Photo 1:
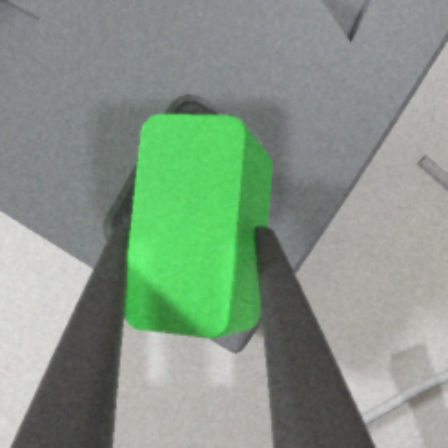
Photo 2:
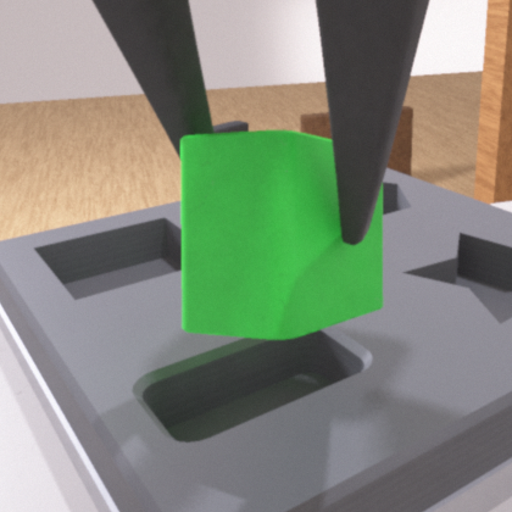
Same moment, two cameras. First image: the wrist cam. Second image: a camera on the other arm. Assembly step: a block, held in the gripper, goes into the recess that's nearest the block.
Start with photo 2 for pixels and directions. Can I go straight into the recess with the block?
Not yet. Swing the block's tail end 3 deg to the left and 21 deg nearer to the camera, pivoting on its leading end. Roll it 29 deg clockwise, as seen from its tail end. Shift the block 0.0090 m to the left and 0.0152 m further from the camera. Then guide it straight in.
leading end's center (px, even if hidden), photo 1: (222, 237)
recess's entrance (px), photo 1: (179, 189)
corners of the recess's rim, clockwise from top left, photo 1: (183, 94), (262, 141), (176, 279), (102, 235)
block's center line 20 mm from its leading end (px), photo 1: (203, 230)
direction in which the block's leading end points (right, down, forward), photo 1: [0.27, 0.07, 0.96]
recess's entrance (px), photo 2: (256, 371)
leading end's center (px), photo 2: (293, 318)
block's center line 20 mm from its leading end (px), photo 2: (292, 224)
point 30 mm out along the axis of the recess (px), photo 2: (249, 259)
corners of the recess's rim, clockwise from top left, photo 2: (133, 382), (312, 317), (373, 360), (181, 443)
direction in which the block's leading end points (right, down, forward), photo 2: [0.00, 1.00, 0.02]
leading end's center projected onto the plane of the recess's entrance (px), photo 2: (296, 406)
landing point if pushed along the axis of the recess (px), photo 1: (229, 218)
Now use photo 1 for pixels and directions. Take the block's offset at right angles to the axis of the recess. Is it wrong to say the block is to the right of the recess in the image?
No
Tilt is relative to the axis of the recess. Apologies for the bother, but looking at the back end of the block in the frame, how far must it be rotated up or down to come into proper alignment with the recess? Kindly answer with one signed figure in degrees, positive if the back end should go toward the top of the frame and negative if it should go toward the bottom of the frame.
-19°
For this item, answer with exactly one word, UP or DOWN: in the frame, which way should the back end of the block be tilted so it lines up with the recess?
DOWN
